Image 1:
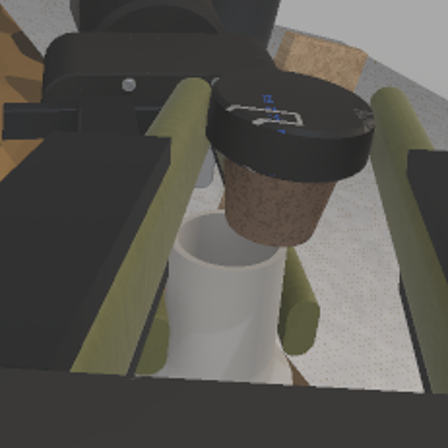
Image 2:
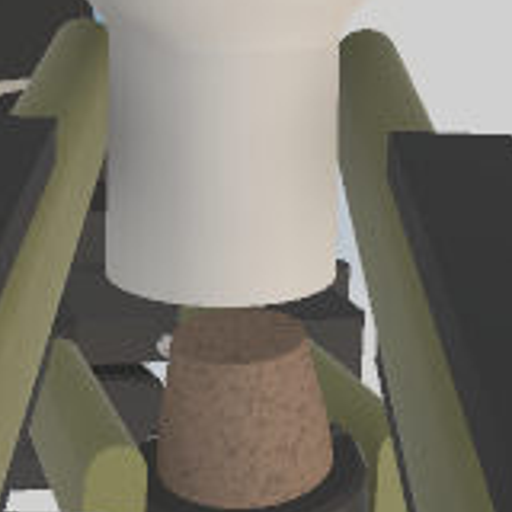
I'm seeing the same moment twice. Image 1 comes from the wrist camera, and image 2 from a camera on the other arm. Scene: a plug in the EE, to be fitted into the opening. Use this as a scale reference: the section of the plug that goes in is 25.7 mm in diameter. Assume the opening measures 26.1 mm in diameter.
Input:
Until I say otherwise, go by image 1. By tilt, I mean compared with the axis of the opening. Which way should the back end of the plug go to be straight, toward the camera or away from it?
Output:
Away from the camera, by 2°.
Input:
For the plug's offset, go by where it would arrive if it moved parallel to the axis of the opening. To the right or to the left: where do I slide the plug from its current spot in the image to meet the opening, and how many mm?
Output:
To the left, 9.2 mm
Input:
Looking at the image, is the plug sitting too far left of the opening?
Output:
No
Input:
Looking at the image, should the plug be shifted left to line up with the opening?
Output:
Yes
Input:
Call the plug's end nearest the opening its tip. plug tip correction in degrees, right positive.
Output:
4
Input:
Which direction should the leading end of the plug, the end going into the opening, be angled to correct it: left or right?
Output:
right
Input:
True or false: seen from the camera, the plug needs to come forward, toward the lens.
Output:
False
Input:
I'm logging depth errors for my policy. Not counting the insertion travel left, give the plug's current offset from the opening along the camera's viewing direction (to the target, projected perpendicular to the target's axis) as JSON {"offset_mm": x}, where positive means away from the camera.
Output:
{"offset_mm": -20.3}
